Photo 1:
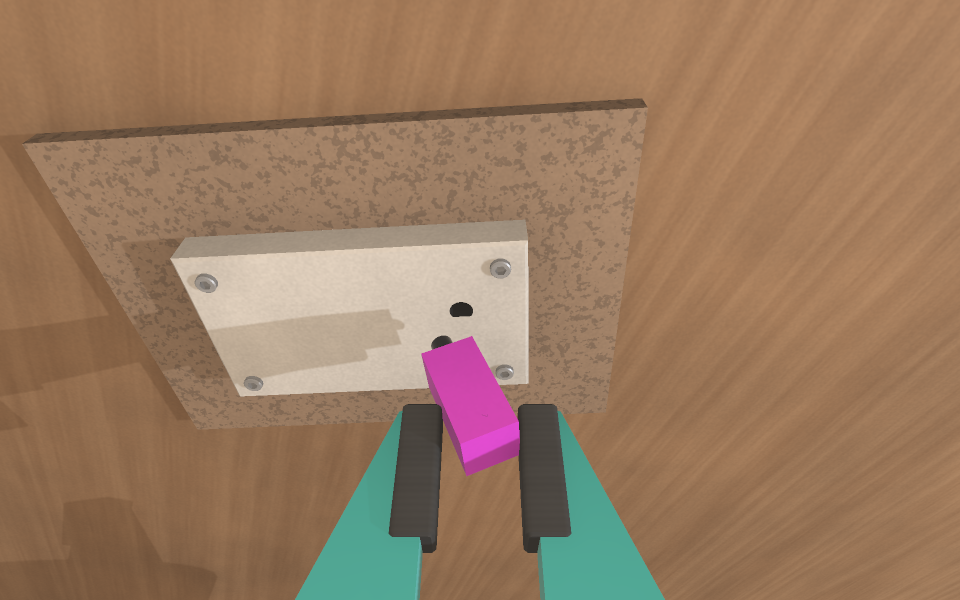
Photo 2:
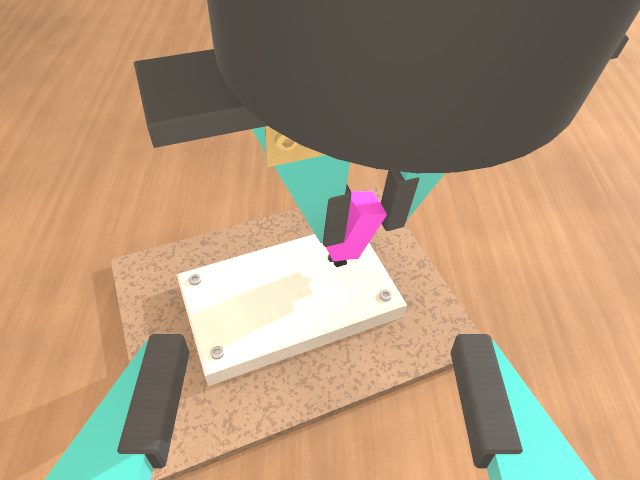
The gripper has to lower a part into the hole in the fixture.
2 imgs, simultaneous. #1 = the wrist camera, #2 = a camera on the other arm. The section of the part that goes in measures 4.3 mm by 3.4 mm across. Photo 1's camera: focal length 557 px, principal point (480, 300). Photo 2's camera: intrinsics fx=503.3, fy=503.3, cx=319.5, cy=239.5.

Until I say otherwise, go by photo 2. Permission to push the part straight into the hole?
Not yet. Tilt the part's rear end 20 degrees left and 8 degrees to the near side, pivoting on its tip. Turn it 2 degrees clockwise, as seen from its rear end. Move the part 2.6 mm right and 4.1 mm to the far side. Then push it straight in.
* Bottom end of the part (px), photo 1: (440, 343)
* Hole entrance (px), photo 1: (461, 311)
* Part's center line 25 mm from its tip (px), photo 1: (487, 440)
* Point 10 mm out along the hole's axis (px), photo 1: (460, 344)
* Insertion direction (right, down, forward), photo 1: [-0.01, -0.64, 0.77]
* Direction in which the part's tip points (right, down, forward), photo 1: [-0.37, -0.61, 0.70]
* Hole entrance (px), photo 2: (340, 262)
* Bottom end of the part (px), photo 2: (333, 259)
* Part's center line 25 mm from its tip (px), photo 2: (364, 207)
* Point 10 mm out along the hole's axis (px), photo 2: (342, 244)
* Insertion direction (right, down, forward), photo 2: [-0.03, 0.64, 0.77]
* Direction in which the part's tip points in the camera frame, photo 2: [-0.37, 0.67, 0.64]
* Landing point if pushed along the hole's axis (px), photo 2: (332, 271)
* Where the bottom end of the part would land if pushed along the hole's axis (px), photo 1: (442, 320)
